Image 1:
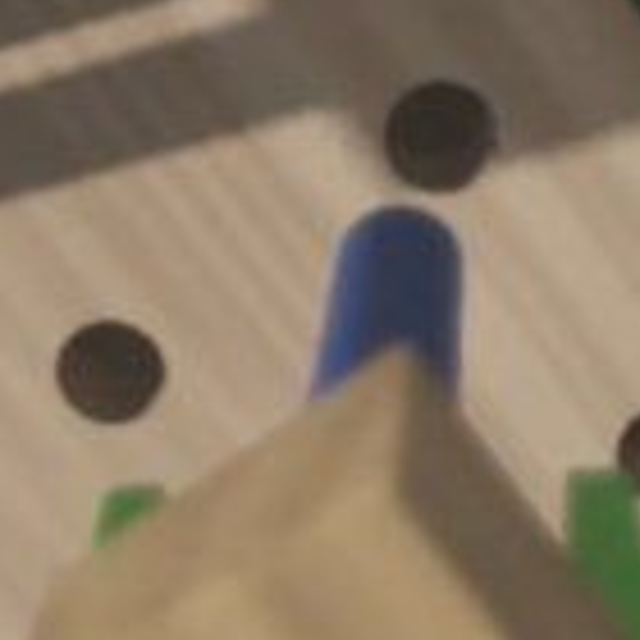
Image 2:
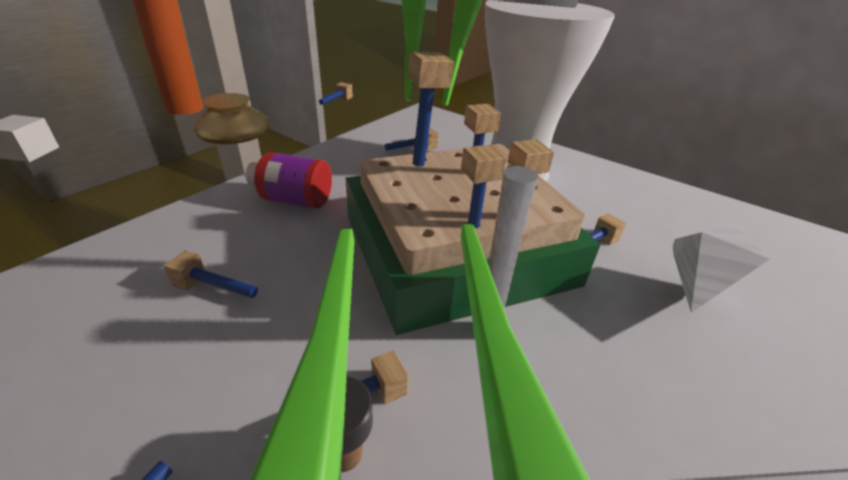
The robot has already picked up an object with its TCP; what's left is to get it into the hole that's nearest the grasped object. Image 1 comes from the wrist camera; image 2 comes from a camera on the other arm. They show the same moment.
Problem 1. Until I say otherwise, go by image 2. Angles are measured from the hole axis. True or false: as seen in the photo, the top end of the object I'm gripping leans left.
False
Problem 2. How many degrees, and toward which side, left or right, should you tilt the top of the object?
4 degrees, left
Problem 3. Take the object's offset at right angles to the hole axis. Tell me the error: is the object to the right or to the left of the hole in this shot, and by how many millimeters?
To the right, 3.6 millimeters
